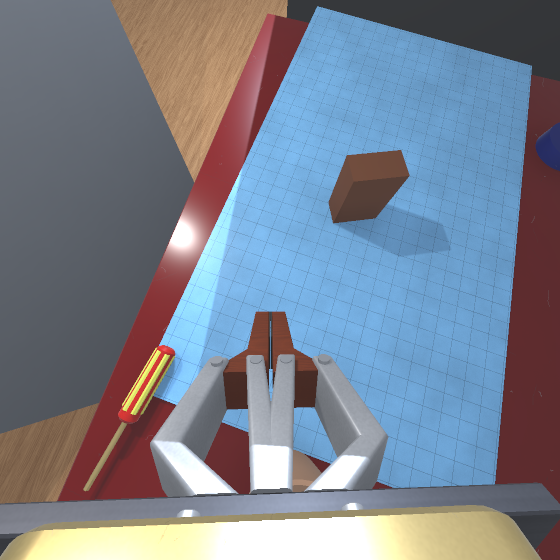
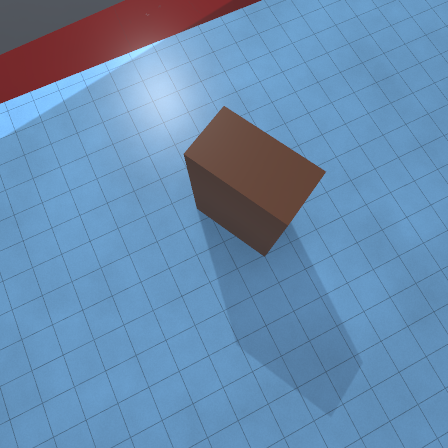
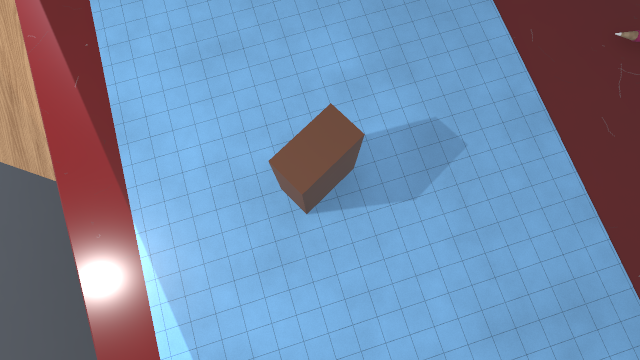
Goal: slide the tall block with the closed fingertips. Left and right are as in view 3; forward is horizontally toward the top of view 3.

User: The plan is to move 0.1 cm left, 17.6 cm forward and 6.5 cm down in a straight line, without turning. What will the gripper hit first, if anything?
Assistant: The tall block
